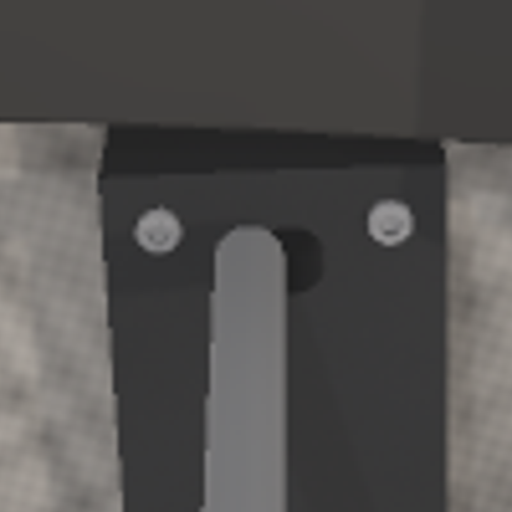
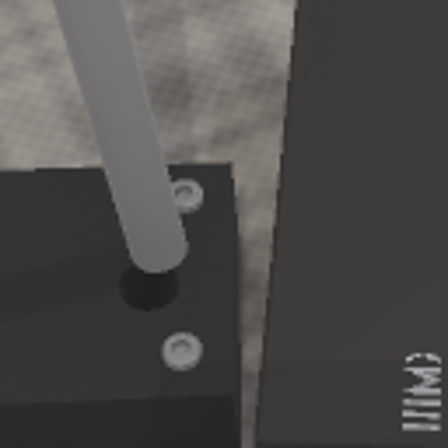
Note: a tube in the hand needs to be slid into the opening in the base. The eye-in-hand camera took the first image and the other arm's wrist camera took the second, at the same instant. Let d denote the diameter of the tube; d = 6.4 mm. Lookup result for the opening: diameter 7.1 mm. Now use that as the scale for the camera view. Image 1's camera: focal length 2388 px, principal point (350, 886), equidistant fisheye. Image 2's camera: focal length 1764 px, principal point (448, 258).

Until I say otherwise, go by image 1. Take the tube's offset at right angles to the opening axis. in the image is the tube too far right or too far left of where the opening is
too far left
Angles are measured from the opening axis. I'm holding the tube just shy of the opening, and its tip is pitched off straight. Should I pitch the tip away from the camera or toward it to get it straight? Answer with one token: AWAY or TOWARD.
AWAY
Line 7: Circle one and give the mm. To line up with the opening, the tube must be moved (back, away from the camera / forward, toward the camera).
Back, away from the camera, 1 mm
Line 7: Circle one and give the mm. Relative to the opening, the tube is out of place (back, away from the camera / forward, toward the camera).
Forward, toward the camera, 1 mm
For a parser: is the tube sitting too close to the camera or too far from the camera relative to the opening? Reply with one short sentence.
It is too close to the camera.
